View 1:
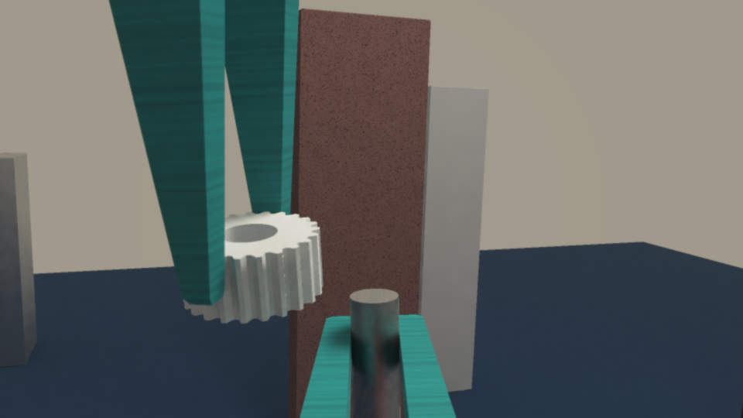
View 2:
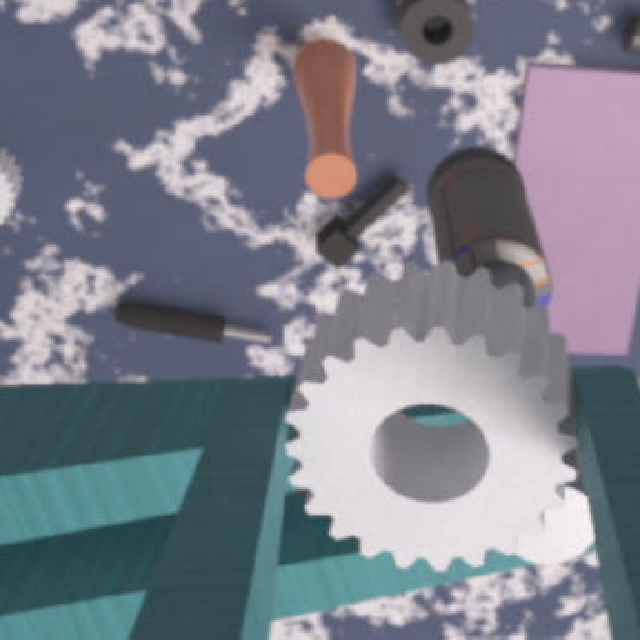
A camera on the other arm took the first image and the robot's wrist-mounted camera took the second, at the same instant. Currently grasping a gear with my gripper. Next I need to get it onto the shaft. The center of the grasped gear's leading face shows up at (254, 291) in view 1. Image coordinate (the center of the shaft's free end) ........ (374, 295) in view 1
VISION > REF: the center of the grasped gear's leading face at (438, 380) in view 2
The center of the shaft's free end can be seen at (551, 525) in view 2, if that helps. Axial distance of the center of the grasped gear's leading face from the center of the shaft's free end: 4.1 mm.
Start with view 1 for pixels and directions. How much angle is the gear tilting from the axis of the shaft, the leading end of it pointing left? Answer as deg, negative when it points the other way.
-1
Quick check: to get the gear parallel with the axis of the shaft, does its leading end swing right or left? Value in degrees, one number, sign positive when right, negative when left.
-1
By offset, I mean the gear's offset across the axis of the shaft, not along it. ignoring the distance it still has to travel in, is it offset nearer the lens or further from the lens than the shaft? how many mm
nearer the lens, 5.4 mm
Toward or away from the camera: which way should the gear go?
Away from the camera
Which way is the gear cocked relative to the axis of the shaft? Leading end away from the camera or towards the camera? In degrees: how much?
Away, 8 degrees
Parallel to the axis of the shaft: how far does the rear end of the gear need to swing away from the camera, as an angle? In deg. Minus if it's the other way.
8
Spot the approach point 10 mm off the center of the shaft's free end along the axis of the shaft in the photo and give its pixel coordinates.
(373, 254)
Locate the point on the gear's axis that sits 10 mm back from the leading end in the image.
(250, 248)
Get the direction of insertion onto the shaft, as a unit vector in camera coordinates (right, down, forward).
[0.02, 0.99, 0.16]
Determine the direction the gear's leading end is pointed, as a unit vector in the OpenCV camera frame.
[0.03, 0.96, 0.29]
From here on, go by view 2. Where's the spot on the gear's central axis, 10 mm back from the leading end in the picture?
(432, 433)
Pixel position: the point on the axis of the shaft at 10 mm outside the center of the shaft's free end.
(564, 580)
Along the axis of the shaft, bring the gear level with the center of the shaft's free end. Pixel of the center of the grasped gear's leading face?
(435, 360)
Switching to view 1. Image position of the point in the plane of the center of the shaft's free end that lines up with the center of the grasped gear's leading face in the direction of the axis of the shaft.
(255, 308)
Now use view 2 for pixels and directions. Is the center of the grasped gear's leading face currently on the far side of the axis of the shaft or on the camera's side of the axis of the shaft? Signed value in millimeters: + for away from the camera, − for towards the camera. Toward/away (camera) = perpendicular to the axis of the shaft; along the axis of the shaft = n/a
-25.7
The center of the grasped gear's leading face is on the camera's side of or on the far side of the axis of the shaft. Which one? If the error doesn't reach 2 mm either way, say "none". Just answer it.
Camera's side
